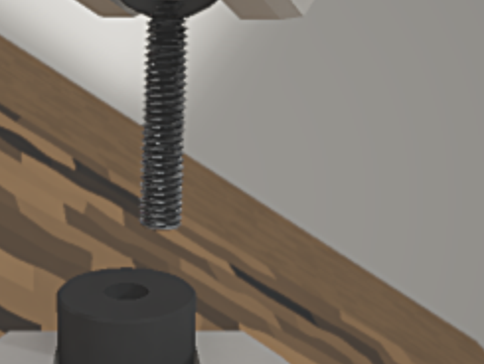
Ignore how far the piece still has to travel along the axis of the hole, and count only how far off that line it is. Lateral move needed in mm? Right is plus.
-4.8 mm
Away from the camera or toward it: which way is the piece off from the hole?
toward
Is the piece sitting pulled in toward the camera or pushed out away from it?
Pulled in toward the camera, 1.8 mm.
